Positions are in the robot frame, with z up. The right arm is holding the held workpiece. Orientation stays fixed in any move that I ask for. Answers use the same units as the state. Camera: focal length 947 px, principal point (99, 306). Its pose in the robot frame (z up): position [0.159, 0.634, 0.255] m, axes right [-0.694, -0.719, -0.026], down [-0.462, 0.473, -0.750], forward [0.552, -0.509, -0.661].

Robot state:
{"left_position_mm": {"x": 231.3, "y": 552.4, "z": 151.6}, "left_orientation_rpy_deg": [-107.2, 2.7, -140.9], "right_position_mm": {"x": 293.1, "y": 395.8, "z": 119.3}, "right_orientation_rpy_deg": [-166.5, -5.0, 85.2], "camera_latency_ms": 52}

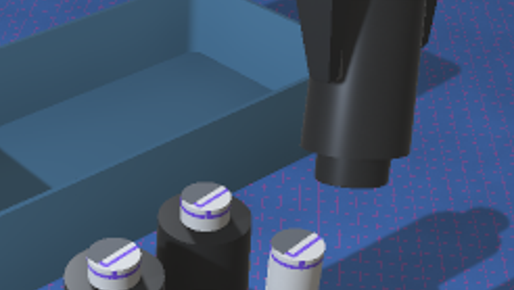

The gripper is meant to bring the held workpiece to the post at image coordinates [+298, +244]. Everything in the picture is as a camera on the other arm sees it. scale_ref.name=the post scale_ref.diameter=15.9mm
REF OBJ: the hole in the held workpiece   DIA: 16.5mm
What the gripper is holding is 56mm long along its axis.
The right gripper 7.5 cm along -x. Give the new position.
{"x": 218.1, "y": 395.8, "z": 119.3}

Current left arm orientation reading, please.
[-107.2, 2.7, -140.9]
